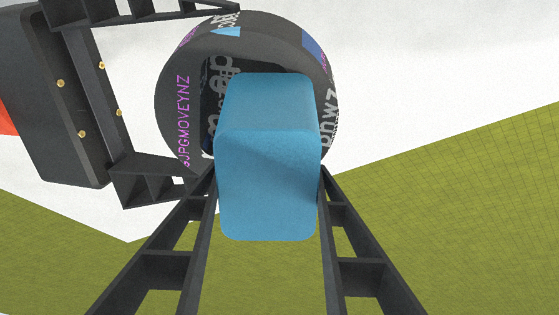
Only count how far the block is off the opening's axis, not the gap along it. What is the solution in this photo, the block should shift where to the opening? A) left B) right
A

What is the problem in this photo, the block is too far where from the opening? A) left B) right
B

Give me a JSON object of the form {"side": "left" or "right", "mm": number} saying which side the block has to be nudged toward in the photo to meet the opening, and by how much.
{"side": "left", "mm": 14.8}

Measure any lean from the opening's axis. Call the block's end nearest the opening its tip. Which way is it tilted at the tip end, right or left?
left

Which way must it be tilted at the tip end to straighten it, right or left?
right

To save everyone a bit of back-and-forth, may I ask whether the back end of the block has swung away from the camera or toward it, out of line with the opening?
Toward

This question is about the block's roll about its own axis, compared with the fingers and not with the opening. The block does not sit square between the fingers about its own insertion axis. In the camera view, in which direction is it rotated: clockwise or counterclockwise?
Counterclockwise

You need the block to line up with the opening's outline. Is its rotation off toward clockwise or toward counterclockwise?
It's off toward counterclockwise.

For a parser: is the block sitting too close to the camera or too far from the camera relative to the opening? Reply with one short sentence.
It is too far from the camera.

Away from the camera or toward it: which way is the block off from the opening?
away

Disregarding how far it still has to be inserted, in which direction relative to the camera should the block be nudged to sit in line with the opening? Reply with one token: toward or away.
toward
